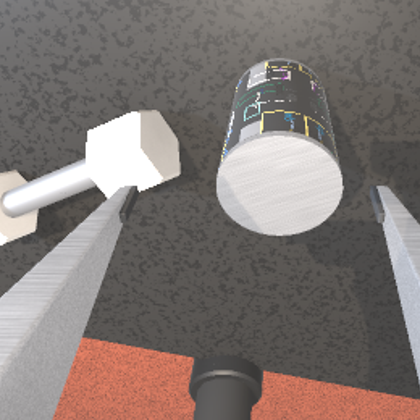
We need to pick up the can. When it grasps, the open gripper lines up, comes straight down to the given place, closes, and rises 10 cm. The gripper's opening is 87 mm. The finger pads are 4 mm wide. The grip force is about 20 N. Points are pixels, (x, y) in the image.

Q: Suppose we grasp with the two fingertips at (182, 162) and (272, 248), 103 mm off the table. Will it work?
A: No
